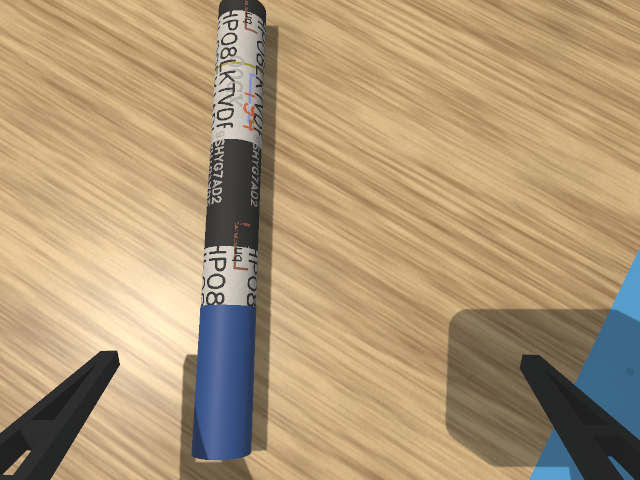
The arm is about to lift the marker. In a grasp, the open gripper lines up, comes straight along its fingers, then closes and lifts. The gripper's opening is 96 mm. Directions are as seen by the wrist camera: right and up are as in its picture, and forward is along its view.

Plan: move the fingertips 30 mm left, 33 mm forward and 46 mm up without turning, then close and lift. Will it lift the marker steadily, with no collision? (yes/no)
yes

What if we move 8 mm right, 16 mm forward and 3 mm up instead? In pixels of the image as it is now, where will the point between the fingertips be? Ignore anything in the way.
(349, 333)
